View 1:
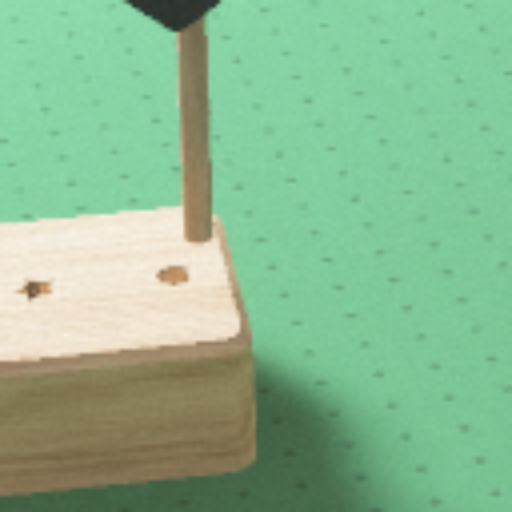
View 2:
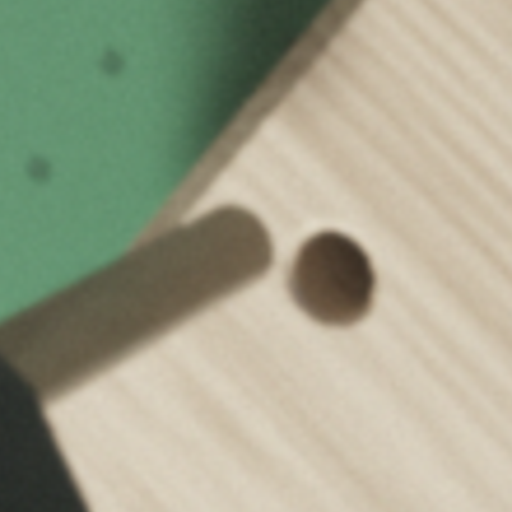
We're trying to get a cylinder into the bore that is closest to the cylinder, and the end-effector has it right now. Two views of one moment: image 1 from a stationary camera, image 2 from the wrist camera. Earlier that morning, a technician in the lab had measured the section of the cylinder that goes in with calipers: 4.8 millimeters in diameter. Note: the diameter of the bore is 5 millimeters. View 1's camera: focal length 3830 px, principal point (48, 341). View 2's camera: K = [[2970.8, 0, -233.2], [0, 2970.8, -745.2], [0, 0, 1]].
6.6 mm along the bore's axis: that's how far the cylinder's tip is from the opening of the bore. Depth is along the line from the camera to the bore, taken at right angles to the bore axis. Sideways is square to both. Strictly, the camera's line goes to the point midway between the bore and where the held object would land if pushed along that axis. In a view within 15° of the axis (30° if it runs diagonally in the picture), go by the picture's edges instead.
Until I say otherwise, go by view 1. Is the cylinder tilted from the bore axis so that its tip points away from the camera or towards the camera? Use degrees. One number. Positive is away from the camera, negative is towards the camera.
-5
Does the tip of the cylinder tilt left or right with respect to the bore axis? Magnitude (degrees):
1° left
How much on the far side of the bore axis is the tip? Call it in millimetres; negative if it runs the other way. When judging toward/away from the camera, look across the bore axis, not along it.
1
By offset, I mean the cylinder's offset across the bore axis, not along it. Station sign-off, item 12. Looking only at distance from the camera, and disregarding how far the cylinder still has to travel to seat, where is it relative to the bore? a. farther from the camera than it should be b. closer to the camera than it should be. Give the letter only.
a
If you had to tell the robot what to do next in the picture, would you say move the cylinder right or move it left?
I'd say move it left.
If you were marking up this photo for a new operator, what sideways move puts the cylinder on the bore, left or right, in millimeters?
Left, 4 mm
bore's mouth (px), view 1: (174, 275)
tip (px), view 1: (198, 237)
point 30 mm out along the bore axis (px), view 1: (166, 113)
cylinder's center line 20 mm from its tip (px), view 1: (194, 124)
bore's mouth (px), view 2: (331, 274)
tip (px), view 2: (236, 245)
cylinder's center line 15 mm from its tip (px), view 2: (113, 314)
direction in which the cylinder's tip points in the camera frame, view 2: [0.56, 0.03, 0.83]
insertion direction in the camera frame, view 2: [0.50, 0.09, 0.86]
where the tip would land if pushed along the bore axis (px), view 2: (277, 223)
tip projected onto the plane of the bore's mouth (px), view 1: (200, 272)
